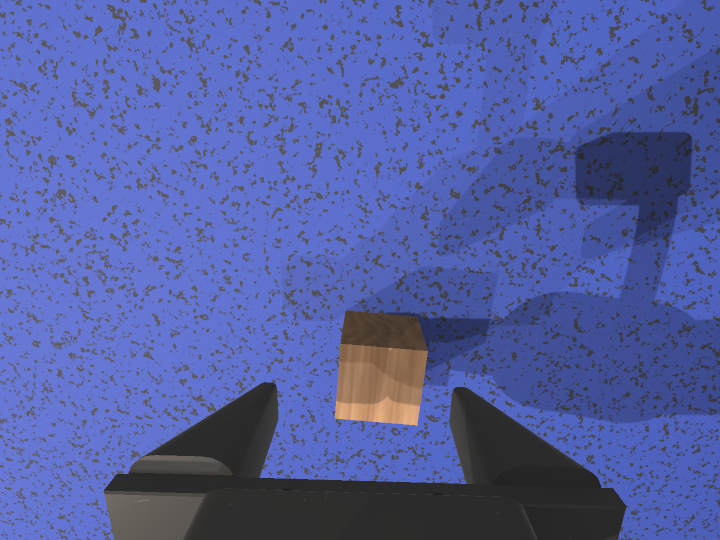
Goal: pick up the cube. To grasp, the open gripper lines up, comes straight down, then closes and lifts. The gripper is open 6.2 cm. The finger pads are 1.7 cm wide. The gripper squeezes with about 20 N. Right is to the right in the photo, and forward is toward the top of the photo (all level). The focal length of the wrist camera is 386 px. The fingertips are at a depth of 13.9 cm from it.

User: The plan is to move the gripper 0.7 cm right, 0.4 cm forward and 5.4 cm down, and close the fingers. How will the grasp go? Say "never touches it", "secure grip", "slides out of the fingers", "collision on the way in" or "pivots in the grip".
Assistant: secure grip
